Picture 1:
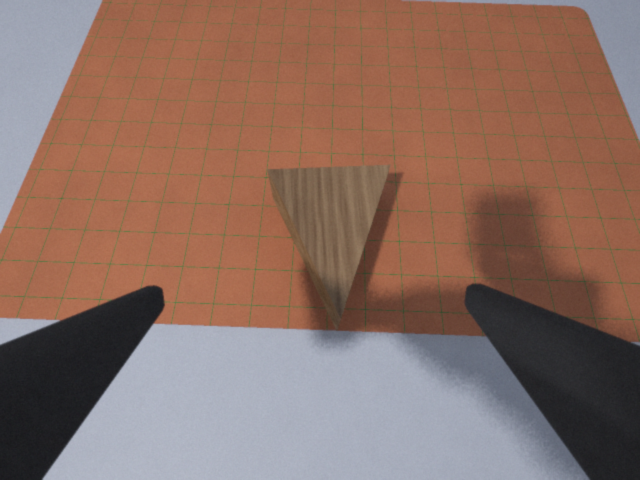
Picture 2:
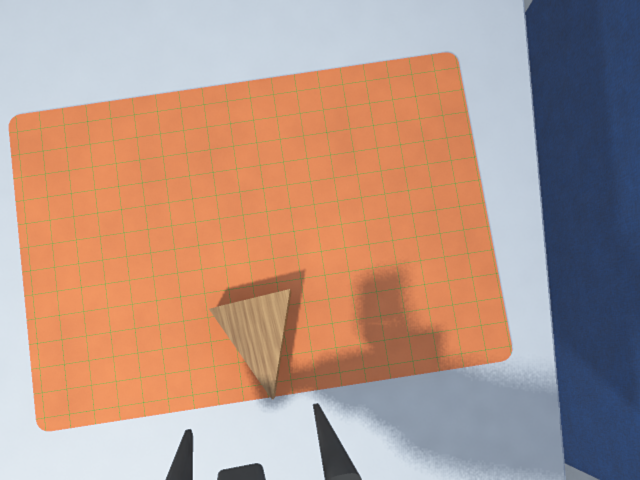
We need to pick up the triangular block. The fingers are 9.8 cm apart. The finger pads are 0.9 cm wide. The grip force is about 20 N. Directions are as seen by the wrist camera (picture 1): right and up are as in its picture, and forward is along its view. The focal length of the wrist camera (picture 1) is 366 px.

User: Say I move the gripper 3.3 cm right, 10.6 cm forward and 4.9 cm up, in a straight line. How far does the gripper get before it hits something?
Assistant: About 10.9 cm

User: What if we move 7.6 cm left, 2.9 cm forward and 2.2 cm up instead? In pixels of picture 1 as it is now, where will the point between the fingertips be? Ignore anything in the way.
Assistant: (127, 230)

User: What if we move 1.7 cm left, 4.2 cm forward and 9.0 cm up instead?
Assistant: (278, 77)

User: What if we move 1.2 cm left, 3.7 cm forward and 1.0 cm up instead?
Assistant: (288, 260)

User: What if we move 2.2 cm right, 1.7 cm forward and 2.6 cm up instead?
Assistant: (375, 220)

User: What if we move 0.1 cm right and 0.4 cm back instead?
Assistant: (316, 298)

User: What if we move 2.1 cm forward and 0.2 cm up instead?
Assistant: (316, 282)

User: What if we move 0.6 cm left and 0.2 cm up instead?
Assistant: (297, 290)

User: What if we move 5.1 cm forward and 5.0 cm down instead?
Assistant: (316, 386)
